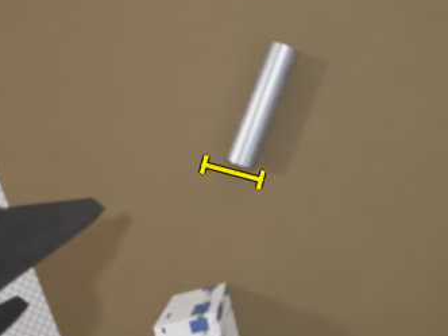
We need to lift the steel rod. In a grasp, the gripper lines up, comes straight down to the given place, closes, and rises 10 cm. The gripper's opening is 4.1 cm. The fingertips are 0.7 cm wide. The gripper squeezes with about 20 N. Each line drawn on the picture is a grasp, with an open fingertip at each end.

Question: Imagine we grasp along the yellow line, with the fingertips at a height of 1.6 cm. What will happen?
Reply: The fingers miss it, and close on air.
